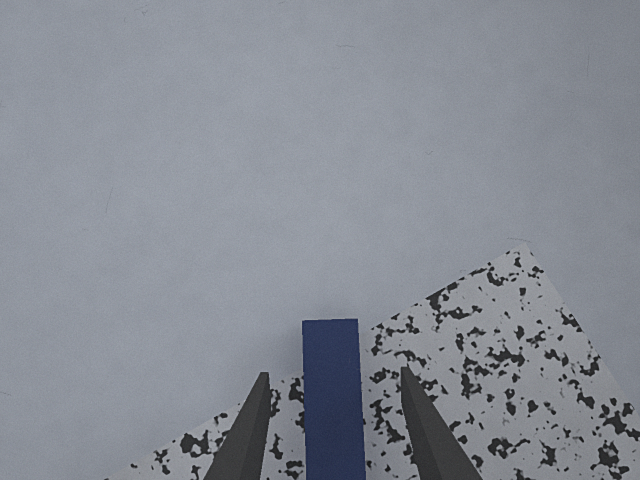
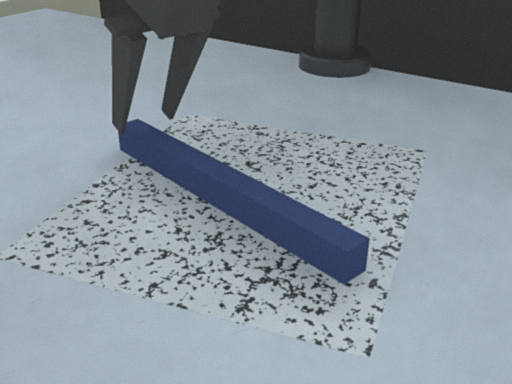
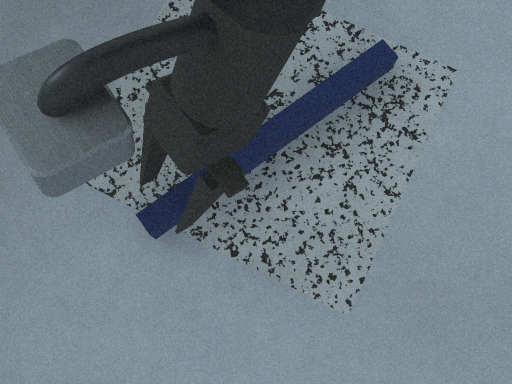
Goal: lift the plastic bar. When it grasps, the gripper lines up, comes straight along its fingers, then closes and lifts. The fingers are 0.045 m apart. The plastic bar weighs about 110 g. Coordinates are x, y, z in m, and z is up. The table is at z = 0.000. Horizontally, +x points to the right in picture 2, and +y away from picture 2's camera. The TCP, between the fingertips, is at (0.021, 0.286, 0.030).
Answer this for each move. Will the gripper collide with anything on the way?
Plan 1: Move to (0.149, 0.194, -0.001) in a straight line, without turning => Yes.
